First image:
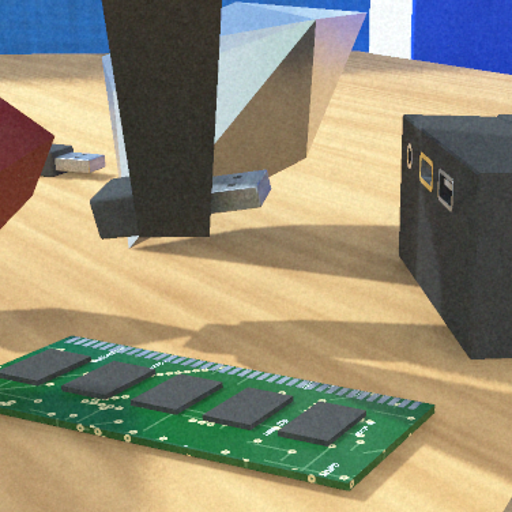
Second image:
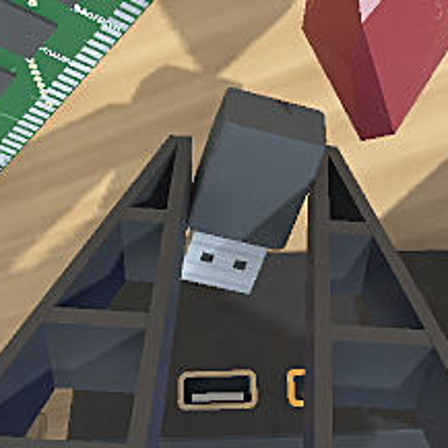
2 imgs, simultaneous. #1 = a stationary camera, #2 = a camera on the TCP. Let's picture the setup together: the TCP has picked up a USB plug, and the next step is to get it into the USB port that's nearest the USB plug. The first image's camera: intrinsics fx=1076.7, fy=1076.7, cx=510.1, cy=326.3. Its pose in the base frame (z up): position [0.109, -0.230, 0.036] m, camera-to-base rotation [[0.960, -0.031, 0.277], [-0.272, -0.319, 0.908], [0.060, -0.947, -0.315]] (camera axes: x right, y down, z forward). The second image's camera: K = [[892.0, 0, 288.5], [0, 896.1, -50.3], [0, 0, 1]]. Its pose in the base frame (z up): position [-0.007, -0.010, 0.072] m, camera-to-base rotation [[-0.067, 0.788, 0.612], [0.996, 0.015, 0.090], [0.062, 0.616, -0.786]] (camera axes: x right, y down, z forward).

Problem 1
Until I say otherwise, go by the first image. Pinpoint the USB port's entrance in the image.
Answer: x=445, y=189
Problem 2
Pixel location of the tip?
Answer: x=264, y=188
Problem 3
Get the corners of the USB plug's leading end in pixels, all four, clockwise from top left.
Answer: x=267, y=169, x=271, y=189, x=261, y=207, x=256, y=186
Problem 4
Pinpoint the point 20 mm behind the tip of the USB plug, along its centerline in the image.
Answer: x=168, y=200
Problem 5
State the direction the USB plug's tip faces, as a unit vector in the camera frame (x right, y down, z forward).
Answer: [0.99, -0.12, -0.03]
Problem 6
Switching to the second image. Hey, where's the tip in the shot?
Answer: x=214, y=276
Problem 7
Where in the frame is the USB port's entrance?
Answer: x=217, y=389
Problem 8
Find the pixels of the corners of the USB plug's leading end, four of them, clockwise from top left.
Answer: x=179, y=257, x=250, y=273, x=249, y=295, x=176, y=278
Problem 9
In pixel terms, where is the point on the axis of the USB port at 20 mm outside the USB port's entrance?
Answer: x=219, y=333
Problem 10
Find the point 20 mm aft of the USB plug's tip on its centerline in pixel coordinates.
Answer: x=250, y=182
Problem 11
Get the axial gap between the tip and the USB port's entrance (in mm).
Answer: 38.1
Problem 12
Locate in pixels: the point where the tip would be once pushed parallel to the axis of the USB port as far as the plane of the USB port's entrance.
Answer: x=211, y=392
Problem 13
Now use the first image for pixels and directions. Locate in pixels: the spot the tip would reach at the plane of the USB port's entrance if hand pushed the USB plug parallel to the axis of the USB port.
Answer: x=446, y=188
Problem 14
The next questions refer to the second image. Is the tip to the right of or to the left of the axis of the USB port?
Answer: Left
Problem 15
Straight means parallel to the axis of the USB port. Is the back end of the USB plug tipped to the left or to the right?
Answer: right
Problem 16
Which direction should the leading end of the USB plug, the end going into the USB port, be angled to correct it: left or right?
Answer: right
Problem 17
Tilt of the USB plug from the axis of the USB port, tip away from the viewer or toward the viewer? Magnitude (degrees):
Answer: 12 deg toward
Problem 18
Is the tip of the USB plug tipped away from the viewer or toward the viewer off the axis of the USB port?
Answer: Toward
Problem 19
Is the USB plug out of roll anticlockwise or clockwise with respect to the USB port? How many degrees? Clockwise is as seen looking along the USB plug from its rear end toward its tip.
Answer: 5 deg clockwise
